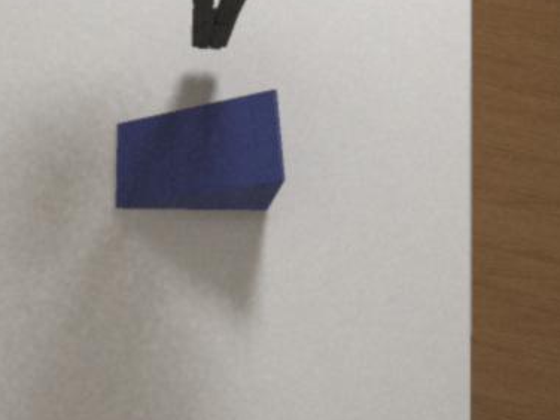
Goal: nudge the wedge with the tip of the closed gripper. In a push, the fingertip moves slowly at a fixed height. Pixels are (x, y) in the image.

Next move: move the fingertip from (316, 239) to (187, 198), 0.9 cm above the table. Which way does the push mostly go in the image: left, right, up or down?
left

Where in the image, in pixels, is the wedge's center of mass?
(215, 156)

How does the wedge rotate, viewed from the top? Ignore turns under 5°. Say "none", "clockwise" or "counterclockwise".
clockwise
